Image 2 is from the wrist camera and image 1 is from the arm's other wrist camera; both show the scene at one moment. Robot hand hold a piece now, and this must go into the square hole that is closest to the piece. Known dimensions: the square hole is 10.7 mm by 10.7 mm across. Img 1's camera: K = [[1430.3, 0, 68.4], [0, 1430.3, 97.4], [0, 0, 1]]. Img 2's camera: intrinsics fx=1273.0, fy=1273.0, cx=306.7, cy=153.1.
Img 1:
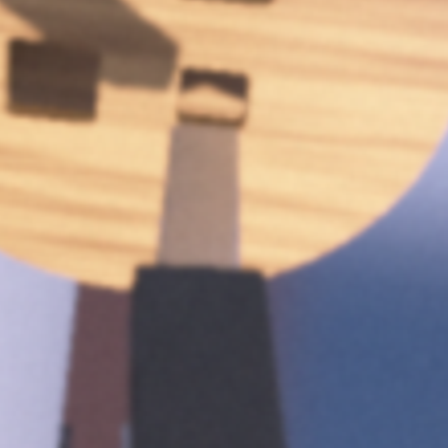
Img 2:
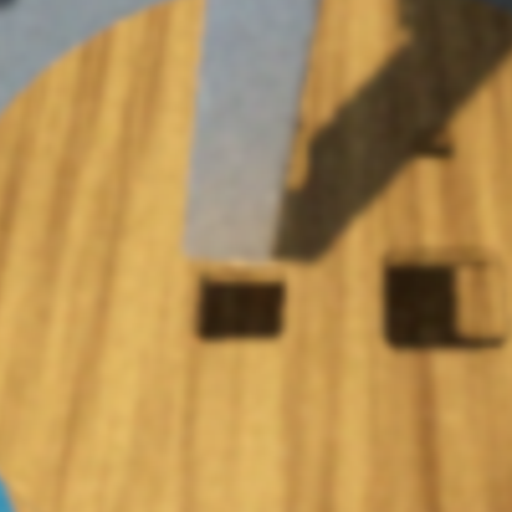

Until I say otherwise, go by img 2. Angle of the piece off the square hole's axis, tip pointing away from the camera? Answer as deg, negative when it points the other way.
+3
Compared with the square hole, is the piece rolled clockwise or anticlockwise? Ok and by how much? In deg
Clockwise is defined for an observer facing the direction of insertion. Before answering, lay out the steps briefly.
Across its tip, its midline runs from [183, 222] to [272, 229]
Matched to the square hole, that would run from [183, 221] to [272, 229]
So it's rolled about 1° anticlockwise
Final answer: 1° anticlockwise
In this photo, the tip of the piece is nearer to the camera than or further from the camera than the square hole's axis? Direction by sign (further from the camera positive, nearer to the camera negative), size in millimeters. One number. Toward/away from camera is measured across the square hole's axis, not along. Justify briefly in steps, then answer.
Img 2: tip at [228, 225], square hole at [241, 300]
Img 1: tip at [203, 157], square hole at [211, 99]
Let g be the gap along the axis, d the offset away from img 2's camera, and s the offset to the right in img 2
s ≈ 0.1 mm
In img 2 it looks 8.6 mm out along the axis: 0.57 g + 0.82 d = 8.6
In img 1 it looks -0.3 mm across the axis (right is positive): -0.98 d - 0.2 s = -0.3
Solving: g = 14.7 mm, d = 0.3 mm
Final answer: +0.3
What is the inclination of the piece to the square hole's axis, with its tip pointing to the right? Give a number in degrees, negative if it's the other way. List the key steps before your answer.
Tip at [228, 225]
30 mm back along its center line: [254, 42]
If it were straight, that would be at [193, 36]
The difference has a component of 59.0 px to the right
At about 10.46 px/mm, that's 59.0 / 10.46 = 5.6 mm
Its rear end leans asin(5.6 / 30) = 11° that way, so its tip points to the left
Final answer: -11
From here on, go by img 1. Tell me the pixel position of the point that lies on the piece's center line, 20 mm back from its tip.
[199, 223]
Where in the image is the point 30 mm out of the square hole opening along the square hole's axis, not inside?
[198, 225]
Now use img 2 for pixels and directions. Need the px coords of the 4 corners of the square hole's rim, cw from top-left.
[201, 265], [286, 263], [283, 337], [194, 339]
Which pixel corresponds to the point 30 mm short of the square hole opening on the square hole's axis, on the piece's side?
[211, 140]
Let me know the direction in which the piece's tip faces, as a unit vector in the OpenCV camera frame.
[-0.13, 0.63, 0.77]
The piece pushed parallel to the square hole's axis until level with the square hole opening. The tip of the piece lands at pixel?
[242, 298]
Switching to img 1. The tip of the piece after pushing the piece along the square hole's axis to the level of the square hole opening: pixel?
[209, 98]
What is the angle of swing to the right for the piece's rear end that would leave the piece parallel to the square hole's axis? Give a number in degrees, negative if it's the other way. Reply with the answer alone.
-1
